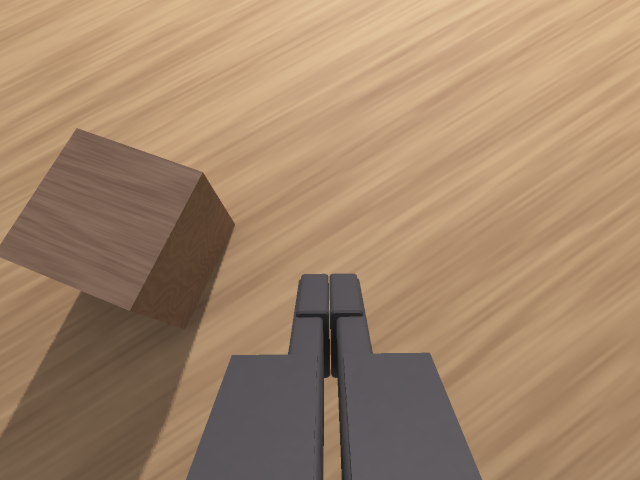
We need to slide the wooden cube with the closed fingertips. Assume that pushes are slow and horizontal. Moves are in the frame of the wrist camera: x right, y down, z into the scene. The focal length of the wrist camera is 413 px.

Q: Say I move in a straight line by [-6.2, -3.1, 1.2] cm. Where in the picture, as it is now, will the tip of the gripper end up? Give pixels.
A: [137, 202]

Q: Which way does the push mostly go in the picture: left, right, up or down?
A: left

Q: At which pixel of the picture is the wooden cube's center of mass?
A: [135, 236]

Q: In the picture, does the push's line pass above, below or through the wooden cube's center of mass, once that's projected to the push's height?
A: Above it

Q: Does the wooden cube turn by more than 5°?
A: Yes
